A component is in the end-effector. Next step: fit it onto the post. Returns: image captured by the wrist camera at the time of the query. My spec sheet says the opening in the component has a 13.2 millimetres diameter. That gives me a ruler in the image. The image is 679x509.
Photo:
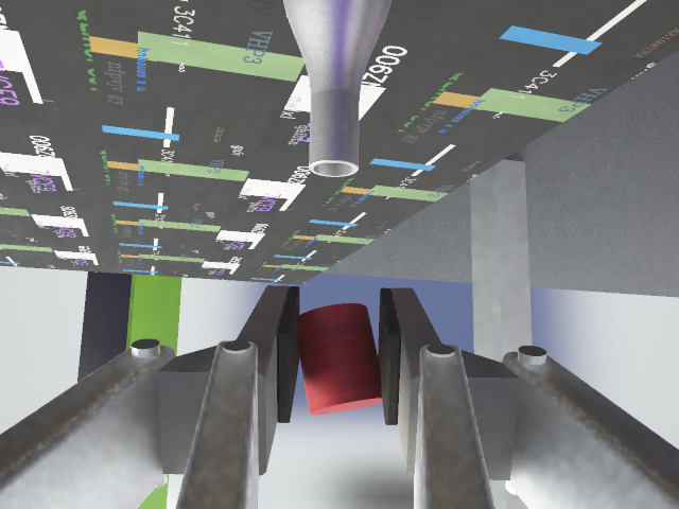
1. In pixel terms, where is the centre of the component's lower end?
[330, 314]

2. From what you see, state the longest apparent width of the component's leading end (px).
75

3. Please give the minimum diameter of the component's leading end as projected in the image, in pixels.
17

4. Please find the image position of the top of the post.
[333, 169]

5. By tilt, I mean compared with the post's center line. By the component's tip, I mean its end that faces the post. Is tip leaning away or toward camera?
away

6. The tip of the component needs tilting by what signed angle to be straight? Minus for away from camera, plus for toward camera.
+7°

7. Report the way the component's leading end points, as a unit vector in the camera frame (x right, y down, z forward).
[-0.19, -0.93, 0.32]

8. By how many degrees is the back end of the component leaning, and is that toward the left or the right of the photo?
12°, toward the right.

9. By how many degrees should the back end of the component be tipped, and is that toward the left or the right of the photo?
12°, toward the left.

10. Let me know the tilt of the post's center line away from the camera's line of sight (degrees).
71

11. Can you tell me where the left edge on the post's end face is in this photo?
[308, 168]

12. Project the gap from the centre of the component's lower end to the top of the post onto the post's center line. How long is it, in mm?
34.2 mm

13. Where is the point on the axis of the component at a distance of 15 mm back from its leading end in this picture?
[343, 379]

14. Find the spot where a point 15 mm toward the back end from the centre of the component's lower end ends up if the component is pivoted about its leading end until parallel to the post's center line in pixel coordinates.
[329, 381]

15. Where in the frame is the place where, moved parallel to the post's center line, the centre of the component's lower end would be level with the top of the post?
[333, 170]

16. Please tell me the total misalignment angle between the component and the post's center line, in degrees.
14
